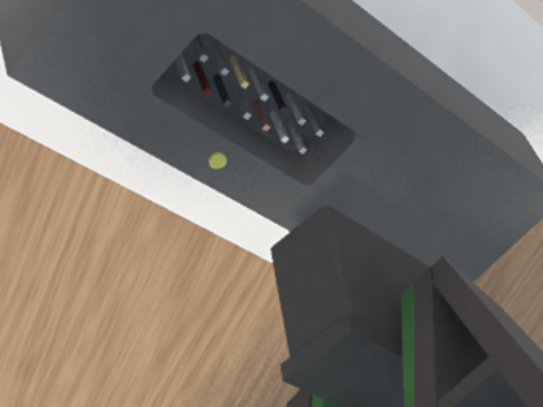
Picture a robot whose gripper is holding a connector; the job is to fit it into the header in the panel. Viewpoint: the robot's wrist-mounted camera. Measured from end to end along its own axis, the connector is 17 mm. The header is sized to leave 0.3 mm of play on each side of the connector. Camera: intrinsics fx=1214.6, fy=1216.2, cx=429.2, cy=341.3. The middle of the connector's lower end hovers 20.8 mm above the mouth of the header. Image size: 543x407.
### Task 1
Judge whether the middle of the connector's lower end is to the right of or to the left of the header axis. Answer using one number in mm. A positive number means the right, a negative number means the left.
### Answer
+4.4
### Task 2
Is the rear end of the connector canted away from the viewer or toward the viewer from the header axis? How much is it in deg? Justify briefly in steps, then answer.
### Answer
If it were straight, the connector would be seen about 47° from end-on
It's seen about 51° from end-on
Its rear end leans 51 - 47 = 4° away from the viewer, so its leading end points toward the viewer
So: 4 degrees away
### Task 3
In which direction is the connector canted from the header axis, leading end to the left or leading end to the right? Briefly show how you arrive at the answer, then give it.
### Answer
Leading end at (374, 270)
10 mm back along its center line: (392, 343)
If it were straight, that would be at (405, 335)
The difference has a component of 15.0 px to the left
At about 9.75 px/mm, that's 15.0 / 9.75 = 1.5 mm
Its rear end leans asin(1.5 / 10) = 9° that way, so its leading end points to the right
So: Right
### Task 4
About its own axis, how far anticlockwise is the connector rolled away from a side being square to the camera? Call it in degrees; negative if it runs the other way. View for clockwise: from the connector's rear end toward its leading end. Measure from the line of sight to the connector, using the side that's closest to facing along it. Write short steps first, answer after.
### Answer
Across its leading end, its midline runs from (346, 291) to (403, 248)
Square to the camera, that would run from (336, 279) to (412, 261)
So it's rolled about 34° anticlockwise
So: +34
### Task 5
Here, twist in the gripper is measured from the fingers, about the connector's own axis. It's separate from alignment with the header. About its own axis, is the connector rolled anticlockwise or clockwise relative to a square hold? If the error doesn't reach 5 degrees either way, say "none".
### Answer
none
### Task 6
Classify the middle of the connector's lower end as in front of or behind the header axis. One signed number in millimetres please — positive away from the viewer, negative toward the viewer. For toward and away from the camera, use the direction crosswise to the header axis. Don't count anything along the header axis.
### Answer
+8.9
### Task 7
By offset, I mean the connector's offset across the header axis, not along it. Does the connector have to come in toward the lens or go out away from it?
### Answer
in
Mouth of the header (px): (259, 114)
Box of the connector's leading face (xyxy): [266, 200, 472, 329]
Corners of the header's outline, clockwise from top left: (201, 29), (360, 135), (308, 187), (146, 91)
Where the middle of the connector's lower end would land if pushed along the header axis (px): (319, 153)
